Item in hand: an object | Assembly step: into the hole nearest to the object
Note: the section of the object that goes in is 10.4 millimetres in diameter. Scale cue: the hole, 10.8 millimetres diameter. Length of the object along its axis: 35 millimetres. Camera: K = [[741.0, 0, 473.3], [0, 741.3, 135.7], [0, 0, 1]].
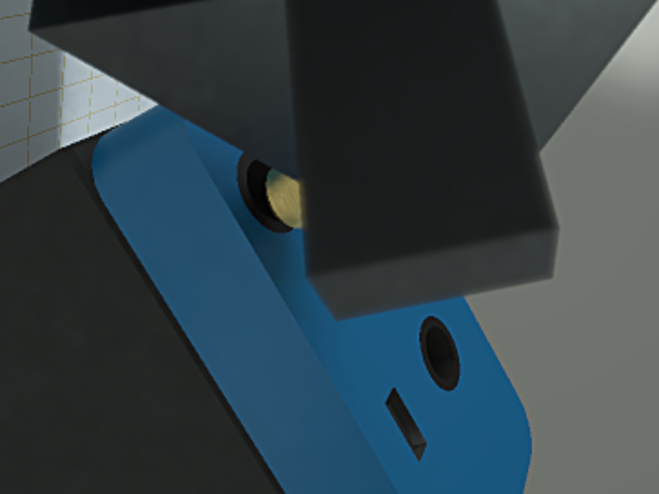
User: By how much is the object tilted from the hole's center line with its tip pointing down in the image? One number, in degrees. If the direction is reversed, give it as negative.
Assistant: 0
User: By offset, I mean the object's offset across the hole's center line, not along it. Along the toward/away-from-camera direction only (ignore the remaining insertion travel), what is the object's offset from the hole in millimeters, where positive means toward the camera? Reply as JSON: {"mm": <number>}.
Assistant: {"mm": 2.5}
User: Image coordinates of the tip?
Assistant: [281, 200]
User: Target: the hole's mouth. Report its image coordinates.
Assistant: [270, 189]
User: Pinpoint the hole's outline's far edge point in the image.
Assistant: [287, 181]
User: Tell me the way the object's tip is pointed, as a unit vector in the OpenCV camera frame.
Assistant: [-0.86, 0.39, 0.33]
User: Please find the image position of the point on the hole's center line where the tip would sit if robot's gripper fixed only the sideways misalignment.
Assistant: [283, 183]
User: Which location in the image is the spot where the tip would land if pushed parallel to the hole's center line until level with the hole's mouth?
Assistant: [268, 206]
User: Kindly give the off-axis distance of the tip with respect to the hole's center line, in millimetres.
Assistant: 3.4 mm
